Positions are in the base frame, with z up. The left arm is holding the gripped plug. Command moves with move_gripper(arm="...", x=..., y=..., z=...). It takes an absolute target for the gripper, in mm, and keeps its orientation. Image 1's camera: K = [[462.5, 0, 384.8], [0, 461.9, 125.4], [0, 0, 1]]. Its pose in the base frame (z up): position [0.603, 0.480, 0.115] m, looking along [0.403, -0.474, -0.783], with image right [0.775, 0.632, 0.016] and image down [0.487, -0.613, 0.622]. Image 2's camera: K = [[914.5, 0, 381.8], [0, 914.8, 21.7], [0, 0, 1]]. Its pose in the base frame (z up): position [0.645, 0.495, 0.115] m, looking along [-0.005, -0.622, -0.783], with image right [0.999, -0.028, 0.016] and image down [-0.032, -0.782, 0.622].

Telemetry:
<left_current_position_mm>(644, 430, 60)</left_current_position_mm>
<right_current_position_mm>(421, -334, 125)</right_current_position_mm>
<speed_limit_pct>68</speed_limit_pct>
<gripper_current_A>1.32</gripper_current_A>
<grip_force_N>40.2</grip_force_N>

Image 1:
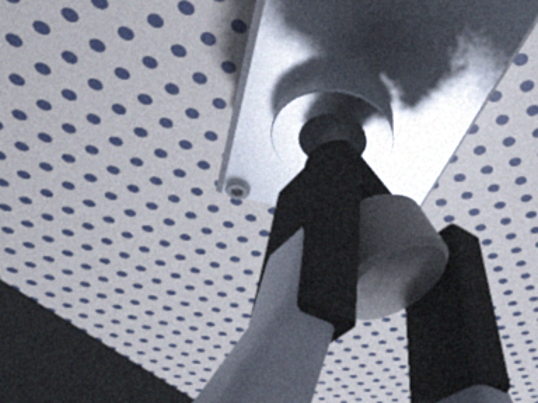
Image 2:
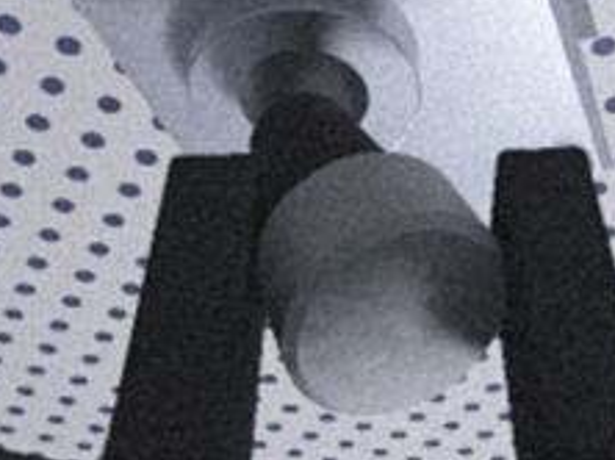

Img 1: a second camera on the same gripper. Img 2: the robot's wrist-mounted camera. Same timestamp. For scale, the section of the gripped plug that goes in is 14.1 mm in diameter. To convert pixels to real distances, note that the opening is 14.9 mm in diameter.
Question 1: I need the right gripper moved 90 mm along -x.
move_gripper(arm="right", x=331, y=-334, z=125)
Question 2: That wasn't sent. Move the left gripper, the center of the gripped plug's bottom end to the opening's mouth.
move_gripper(arm="left", x=644, y=430, z=53)
